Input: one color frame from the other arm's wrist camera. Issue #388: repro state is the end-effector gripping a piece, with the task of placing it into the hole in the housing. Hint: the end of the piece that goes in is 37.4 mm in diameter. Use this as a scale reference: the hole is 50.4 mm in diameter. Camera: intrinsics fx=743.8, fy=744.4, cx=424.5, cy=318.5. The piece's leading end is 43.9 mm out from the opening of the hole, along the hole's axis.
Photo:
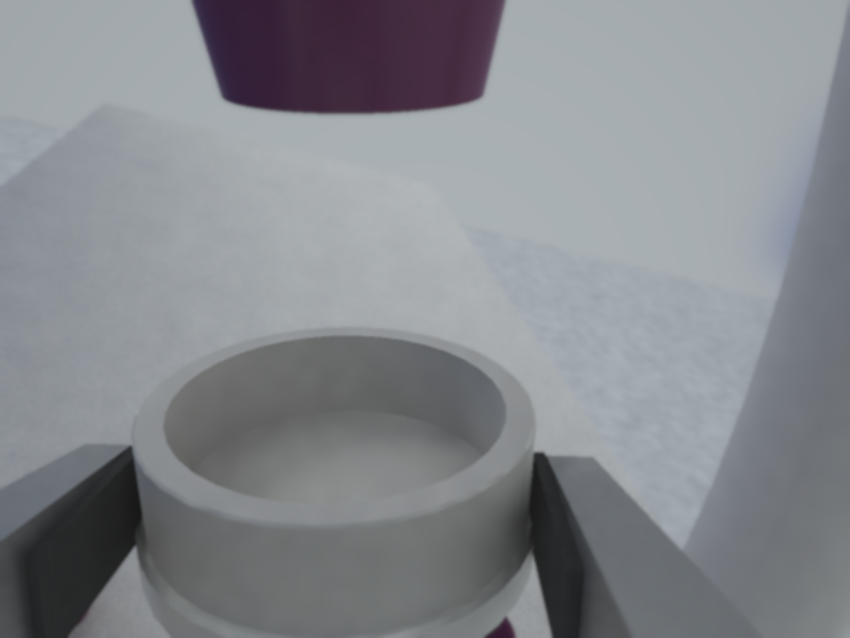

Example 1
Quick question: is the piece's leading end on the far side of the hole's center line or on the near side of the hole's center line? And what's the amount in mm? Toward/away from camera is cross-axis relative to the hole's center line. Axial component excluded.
12.2 mm to the far side

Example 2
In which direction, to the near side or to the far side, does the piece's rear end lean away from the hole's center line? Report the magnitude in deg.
3° to the near side

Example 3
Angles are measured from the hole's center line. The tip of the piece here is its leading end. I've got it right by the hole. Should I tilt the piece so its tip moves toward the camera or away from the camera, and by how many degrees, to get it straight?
Tip toward the camera, 3°
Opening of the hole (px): (339, 402)
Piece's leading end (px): (354, 91)
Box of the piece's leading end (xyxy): [222, 74, 484, 114]
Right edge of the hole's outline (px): (502, 396)
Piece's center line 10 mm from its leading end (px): (352, 16)
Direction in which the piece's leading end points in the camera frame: [0.00, 0.90, 0.43]
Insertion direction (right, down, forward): [-0.02, 0.93, 0.38]
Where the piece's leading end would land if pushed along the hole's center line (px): (359, 366)
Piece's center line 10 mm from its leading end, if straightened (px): (353, 16)
